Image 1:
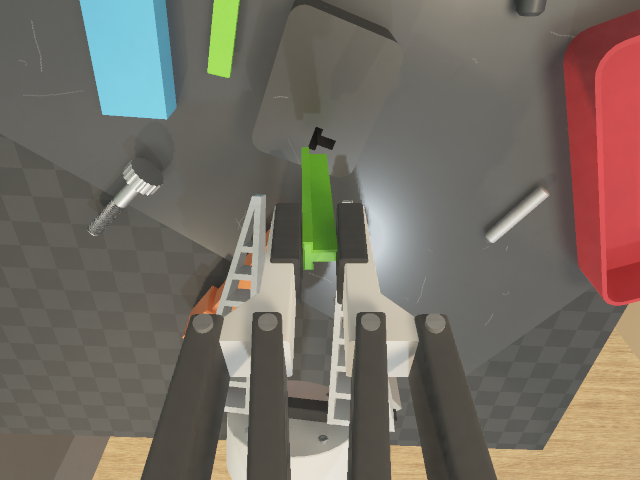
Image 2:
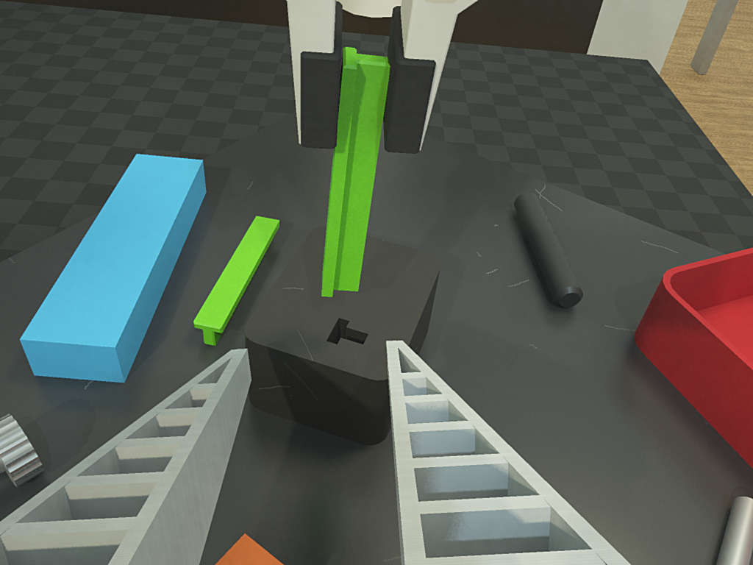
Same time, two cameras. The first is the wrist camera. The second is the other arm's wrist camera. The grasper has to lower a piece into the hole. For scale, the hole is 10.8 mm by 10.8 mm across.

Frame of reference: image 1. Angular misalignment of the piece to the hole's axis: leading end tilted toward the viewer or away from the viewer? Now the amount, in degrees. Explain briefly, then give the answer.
Leading end at (314, 158)
50 mm back along its center line: (318, 224)
If it were straight, that would be at (312, 222)
The difference has a component of 2.6 px away from the viewer
At about 2.64 px/mm, that's 2.6 / 2.64 = 1.0 mm
Its tail end leans asin(1.0 / 50) = 1° that way, so its leading end points toward the viewer
Answer: Toward, 1 degree
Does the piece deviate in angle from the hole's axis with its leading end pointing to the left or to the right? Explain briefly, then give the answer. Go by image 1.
Leading end at (314, 158)
50 mm back along its center line: (318, 224)
If it were straight, that would be at (312, 222)
The difference has a component of 6.0 px to the right
At about 3.12 px/mm, that's 6.0 / 3.12 = 1.9 mm
Its tail end leans asin(1.9 / 50) = 2° that way, so its leading end points to the left
Answer: Left
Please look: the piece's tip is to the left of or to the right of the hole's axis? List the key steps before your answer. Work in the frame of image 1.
Leading end at (314, 158), hole at (322, 141)
Gap along the axis ≈ 18.8 mm
Pushed straight in, it lands at (314, 140)
Its miss has a component of 8.4 px to the left
Scale that way ≈ 2.24 px/mm
Offset = 8.4 / 2.24 = 3.8 mm
Answer: Left
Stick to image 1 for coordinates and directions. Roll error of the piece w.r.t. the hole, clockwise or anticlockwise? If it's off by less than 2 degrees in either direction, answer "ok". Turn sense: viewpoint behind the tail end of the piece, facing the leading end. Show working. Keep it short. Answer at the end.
Across its leading end, its midline runs from (303, 158) to (325, 157)
Matched to the hole, that would run from (303, 154) to (324, 161)
So it's rolled about 21° anticlockwise
Answer: Anticlockwise
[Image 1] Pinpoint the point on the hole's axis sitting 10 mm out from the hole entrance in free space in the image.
(323, 150)
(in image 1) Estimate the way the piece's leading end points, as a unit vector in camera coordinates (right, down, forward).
[-0.04, -0.58, 0.82]
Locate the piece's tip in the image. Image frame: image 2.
(339, 286)
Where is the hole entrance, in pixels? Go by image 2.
(349, 334)
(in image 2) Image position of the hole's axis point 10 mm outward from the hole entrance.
(351, 310)
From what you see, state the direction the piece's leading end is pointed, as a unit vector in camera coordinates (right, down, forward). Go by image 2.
[-0.12, 0.74, 0.67]
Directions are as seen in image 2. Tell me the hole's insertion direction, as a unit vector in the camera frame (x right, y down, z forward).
[-0.08, 0.75, 0.66]
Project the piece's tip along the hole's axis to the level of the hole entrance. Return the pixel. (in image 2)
(336, 332)
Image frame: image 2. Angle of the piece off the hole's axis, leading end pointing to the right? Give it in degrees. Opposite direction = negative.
-2
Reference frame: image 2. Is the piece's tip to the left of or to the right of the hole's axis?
Left
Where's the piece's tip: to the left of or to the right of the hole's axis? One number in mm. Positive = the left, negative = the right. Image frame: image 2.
3.7
